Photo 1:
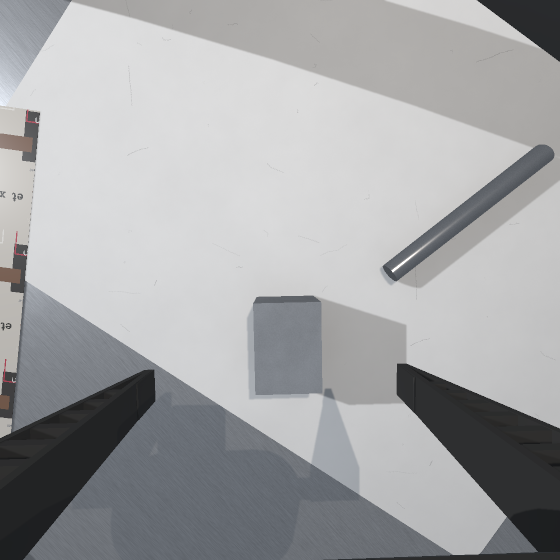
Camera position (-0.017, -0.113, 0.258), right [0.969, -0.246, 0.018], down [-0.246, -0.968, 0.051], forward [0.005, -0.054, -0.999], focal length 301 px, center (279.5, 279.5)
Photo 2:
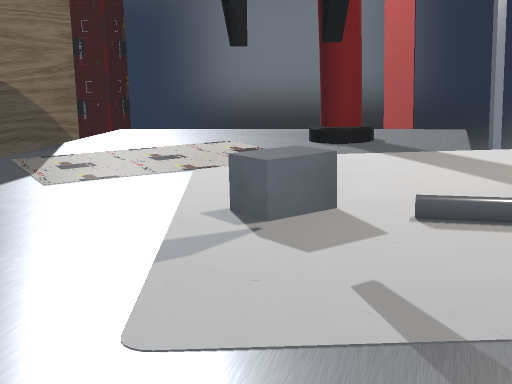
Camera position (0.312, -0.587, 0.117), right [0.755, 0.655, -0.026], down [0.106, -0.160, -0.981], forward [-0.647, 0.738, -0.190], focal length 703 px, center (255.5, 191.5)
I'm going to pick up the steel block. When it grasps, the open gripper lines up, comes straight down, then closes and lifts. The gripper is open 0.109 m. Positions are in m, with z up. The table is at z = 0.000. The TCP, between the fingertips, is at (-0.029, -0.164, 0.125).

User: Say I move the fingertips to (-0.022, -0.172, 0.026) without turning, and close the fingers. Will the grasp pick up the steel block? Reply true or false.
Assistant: true

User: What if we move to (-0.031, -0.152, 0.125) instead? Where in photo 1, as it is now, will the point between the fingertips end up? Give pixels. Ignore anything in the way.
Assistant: (264, 357)

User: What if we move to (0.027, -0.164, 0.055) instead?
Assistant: (355, 322)

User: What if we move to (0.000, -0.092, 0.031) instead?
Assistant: (289, 232)

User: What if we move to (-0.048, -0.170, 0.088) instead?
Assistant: (246, 375)
